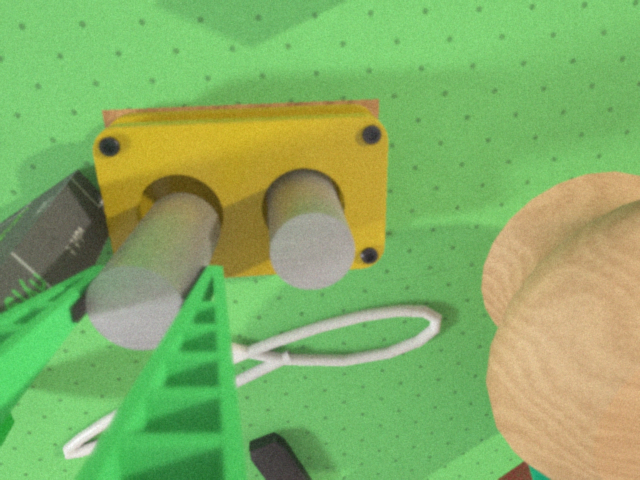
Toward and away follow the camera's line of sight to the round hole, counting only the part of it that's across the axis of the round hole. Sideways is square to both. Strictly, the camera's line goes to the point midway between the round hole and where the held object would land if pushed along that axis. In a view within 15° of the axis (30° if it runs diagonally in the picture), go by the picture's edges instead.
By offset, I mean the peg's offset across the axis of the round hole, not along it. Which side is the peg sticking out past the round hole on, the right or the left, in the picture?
right
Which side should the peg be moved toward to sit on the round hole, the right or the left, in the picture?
left
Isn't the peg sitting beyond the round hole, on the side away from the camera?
Yes
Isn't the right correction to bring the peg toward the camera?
Yes
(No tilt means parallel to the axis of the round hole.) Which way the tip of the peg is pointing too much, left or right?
It points too much to the right.
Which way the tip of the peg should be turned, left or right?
It should be turned to the left.
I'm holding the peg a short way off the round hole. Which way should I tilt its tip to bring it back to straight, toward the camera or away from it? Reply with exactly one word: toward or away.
away
